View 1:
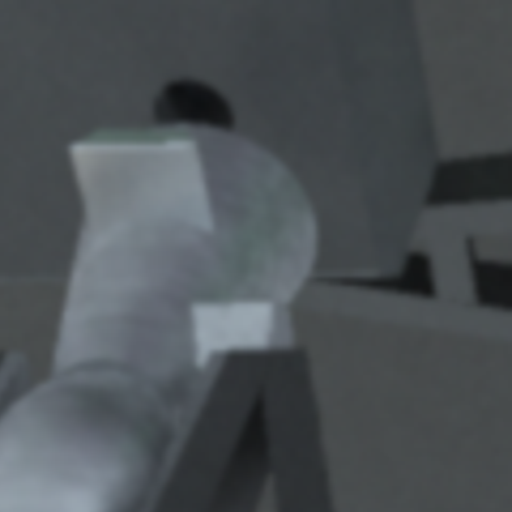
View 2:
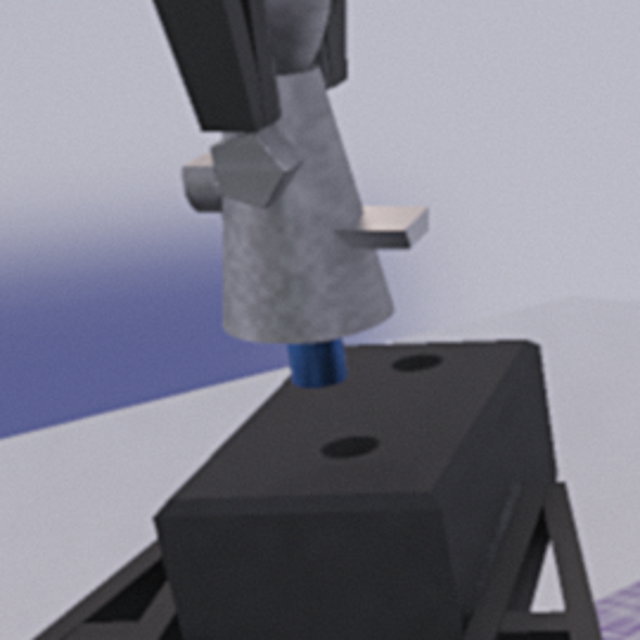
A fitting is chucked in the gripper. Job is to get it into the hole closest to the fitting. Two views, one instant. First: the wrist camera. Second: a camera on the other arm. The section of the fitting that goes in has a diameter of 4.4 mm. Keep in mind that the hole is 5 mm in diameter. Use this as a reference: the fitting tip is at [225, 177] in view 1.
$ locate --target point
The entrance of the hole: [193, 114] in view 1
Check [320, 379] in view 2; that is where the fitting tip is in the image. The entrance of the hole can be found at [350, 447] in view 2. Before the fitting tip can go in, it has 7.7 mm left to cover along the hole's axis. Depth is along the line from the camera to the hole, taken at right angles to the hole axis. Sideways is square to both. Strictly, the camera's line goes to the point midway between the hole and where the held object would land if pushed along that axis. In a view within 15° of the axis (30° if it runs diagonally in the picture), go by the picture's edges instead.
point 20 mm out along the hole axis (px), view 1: [109, 296]
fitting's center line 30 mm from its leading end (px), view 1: [87, 469]
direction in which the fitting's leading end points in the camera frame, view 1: [0.03, -0.57, 0.82]
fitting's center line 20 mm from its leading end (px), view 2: [281, 135]
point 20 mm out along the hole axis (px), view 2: [305, 221]
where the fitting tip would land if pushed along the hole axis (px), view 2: [337, 465]
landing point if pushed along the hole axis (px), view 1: [253, 111]
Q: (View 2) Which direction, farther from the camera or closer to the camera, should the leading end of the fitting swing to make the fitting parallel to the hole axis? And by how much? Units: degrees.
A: closer, 1 degree
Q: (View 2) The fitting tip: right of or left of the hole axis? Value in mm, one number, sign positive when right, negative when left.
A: -1.3
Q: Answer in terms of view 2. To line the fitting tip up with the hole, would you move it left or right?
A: right
